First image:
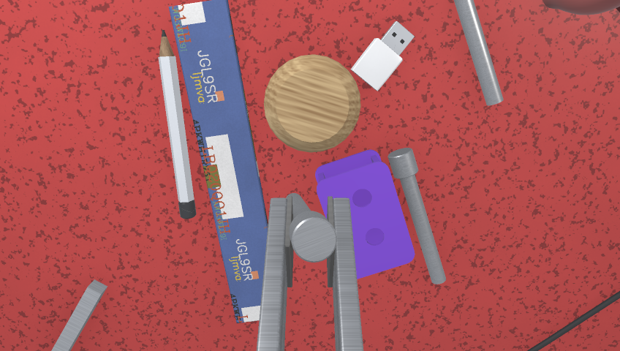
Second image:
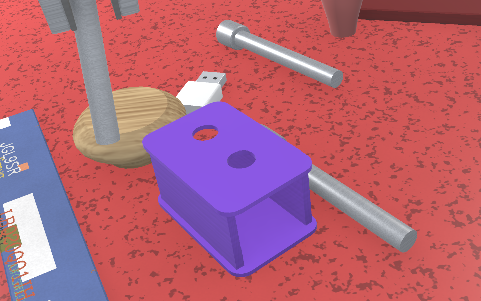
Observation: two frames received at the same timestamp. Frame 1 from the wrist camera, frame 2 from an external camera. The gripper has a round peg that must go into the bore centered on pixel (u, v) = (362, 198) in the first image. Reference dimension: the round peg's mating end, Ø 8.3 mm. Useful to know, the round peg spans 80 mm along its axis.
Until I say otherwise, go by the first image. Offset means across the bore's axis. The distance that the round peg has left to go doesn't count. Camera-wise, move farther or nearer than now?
Farther

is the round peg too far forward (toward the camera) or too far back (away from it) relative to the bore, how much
too far forward, 6.4 mm

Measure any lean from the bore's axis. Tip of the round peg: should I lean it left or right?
Right.

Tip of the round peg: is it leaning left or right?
Left.

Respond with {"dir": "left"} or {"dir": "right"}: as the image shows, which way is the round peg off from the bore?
{"dir": "left"}

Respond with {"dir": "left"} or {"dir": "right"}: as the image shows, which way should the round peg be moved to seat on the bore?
{"dir": "right"}

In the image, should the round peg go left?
No

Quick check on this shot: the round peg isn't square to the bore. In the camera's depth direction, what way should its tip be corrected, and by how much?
Toward the camera, 9.7°
